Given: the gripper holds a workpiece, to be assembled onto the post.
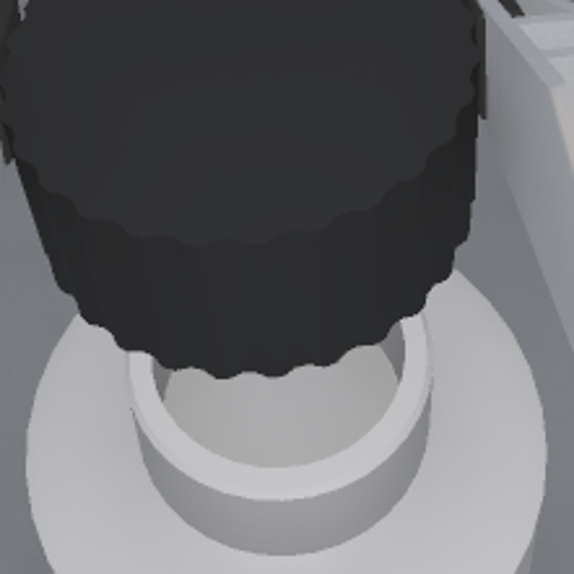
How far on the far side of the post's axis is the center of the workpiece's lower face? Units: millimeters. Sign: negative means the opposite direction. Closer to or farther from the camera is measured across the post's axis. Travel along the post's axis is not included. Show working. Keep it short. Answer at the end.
Lower end at (255, 182), post at (277, 346)
Gap along the axis ≈ 43.2 mm
Pushed straight on, it lands at (273, 385)
Its miss has a component of 38.9 px toward the camera
Scale that way ≈ 6.49 px/mm
Offset = 38.9 / 6.49 = 6.0 mm
So: -6.0
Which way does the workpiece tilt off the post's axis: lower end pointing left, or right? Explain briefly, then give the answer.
Lower end at (255, 182)
20 mm back along its center line: (238, 60)
If it were straight, that would be at (244, 59)
The difference has a component of 6.3 px left
At about 9.59 px/mm, that's 6.3 / 9.59 = 0.7 mm
Its top leans asin(0.7 / 20) = 2° that way, so its lower end points right
So: Right
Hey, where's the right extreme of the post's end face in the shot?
(424, 333)
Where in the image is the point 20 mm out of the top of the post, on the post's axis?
(270, 260)
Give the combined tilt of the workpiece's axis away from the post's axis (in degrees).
2°
